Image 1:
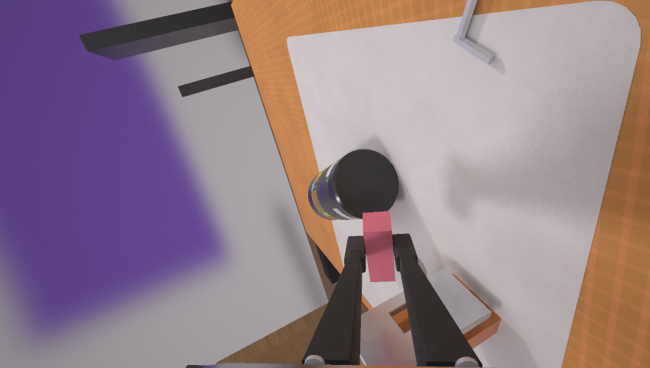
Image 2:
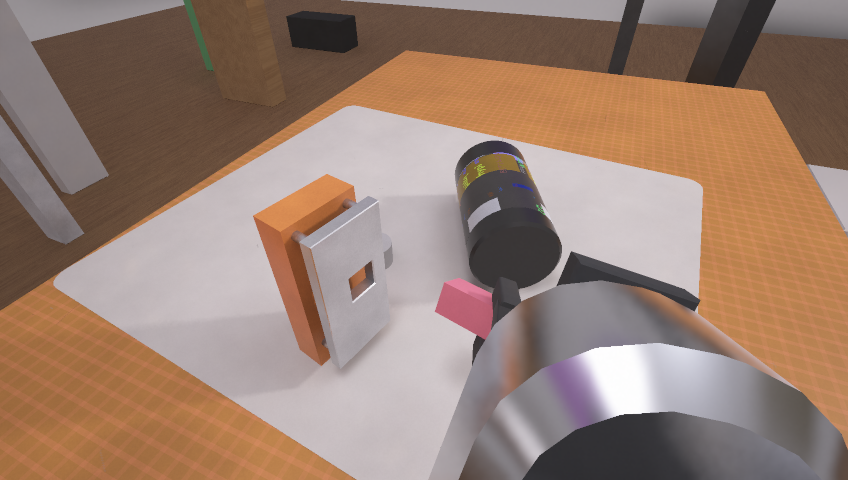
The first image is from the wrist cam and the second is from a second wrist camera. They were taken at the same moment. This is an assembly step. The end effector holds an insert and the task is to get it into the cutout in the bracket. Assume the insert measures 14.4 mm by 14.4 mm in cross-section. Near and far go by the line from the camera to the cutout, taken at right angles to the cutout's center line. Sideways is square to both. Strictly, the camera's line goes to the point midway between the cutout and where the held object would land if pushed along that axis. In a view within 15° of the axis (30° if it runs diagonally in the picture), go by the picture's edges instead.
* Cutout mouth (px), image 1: (406, 316)
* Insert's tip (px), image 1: (382, 271)
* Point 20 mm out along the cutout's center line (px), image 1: (406, 299)
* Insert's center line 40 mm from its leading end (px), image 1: (376, 224)
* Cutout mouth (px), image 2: (362, 281)
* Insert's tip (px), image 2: (447, 294)
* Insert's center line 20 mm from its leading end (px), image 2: (485, 314)
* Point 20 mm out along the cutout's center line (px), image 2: (393, 299)
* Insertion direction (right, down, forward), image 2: [-0.80, -0.38, 0.46]
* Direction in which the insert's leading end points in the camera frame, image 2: [-0.80, -0.36, 0.48]
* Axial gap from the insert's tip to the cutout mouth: 44.6 mm
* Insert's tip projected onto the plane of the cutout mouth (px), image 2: (374, 255)
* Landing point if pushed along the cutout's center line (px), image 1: (384, 312)
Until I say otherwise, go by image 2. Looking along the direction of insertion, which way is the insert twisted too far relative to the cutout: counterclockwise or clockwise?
clockwise
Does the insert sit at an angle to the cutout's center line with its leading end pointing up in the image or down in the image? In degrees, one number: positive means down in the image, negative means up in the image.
1
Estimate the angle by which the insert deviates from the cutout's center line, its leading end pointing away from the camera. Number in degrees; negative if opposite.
1
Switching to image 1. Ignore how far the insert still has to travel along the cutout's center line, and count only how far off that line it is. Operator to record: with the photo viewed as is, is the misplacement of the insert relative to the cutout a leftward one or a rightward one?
Leftward
